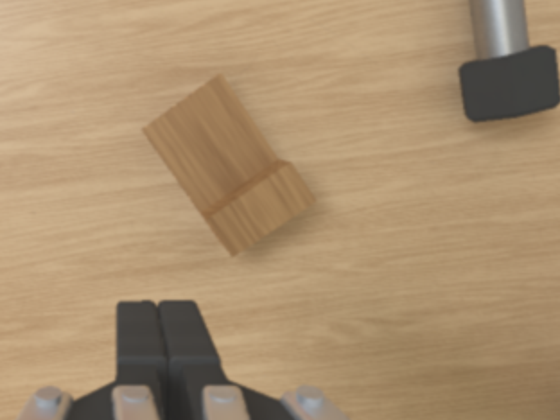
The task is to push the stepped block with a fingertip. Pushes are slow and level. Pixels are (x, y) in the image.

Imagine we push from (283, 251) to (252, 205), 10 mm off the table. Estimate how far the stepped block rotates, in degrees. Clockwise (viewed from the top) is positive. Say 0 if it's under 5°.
0
